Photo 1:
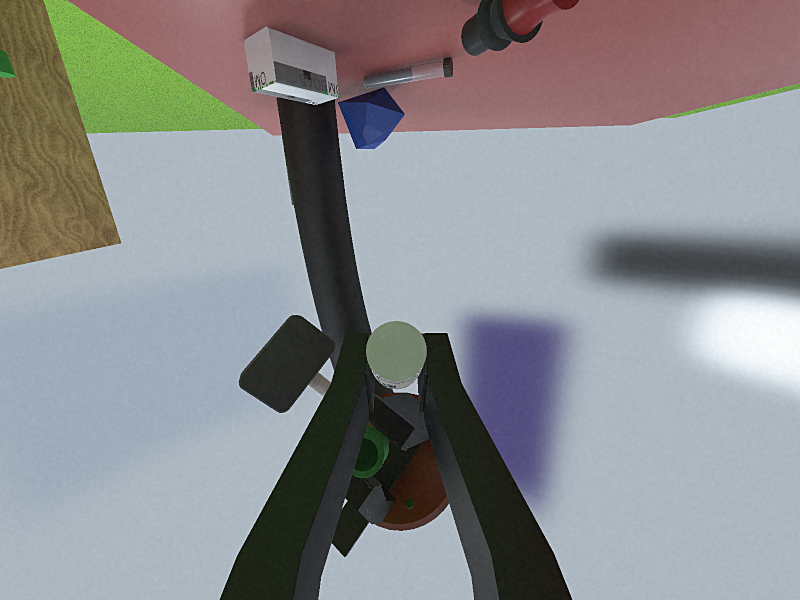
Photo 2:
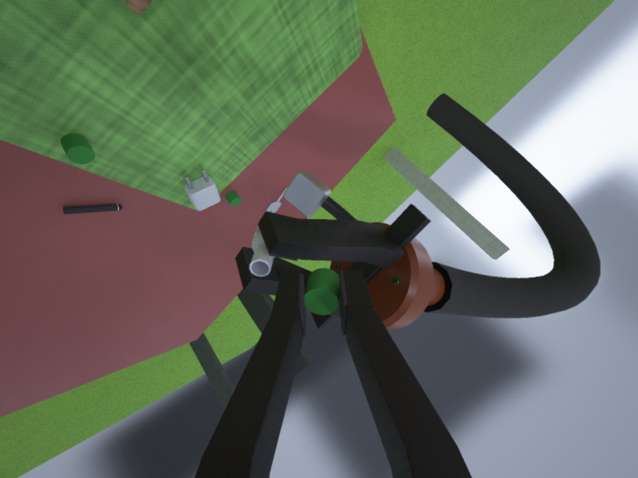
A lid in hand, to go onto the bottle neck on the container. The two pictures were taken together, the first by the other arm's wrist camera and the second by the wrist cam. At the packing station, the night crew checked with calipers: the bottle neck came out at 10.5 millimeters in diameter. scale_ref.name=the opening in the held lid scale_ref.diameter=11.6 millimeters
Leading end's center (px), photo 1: (363, 454)
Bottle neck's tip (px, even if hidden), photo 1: (396, 373)
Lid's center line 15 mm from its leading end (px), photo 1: (370, 446)
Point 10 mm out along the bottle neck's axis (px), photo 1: (396, 376)
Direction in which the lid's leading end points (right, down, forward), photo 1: [-0.09, -0.25, -0.97]
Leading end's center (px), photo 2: (324, 280)
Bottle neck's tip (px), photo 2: (260, 268)
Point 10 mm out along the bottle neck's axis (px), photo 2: (256, 281)
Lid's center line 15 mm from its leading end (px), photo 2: (321, 301)
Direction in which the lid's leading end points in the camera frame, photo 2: [0.13, -0.50, 0.85]
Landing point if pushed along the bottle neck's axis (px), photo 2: (324, 278)
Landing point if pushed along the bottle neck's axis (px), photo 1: (362, 454)
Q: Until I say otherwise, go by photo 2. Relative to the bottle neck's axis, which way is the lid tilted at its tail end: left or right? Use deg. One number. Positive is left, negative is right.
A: 9
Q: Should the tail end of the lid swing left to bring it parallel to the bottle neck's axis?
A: No
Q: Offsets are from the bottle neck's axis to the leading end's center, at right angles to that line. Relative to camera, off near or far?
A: Far
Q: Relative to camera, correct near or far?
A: Near
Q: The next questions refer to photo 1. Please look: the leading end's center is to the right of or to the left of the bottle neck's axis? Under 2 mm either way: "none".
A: Left
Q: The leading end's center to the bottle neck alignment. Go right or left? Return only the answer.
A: Right
